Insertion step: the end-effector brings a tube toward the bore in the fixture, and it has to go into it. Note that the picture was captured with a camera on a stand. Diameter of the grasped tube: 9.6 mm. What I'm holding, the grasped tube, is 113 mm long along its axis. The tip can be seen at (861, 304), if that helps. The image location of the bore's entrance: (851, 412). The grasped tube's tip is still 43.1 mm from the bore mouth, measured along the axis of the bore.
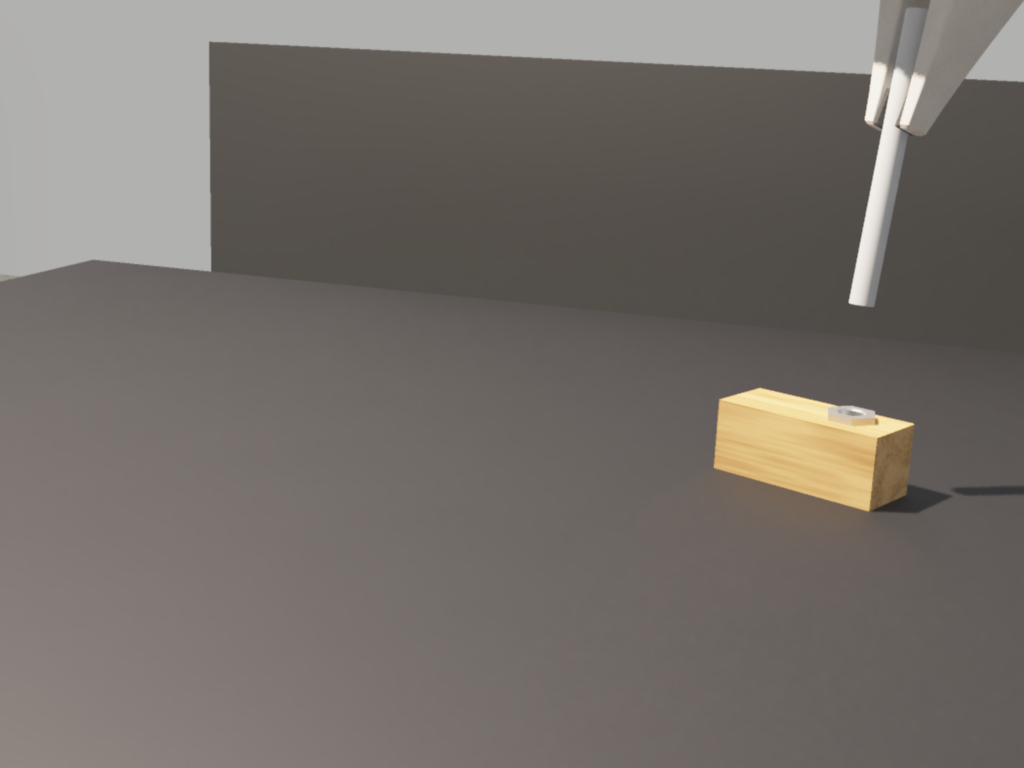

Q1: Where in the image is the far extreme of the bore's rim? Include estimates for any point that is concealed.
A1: (851, 409)
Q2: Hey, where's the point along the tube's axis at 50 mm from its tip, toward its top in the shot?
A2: (886, 176)
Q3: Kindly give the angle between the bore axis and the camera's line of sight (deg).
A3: 76 degrees
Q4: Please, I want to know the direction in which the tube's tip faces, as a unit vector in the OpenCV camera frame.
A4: [-0.16, 0.98, 0.14]
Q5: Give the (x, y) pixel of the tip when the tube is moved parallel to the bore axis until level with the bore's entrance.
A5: (850, 411)
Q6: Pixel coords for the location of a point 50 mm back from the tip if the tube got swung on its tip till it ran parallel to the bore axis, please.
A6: (875, 175)
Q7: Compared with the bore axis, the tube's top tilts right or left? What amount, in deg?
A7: right, 5 degrees
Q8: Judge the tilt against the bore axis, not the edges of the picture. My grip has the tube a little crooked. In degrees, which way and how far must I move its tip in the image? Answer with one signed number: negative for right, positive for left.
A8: -5°
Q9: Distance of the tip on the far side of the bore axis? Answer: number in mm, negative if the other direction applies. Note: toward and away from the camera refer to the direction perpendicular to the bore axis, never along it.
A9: +0.7
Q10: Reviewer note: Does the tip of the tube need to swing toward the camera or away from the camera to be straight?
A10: The tip needs to swing 7° away from the camera.
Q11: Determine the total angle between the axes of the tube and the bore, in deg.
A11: 9 degrees
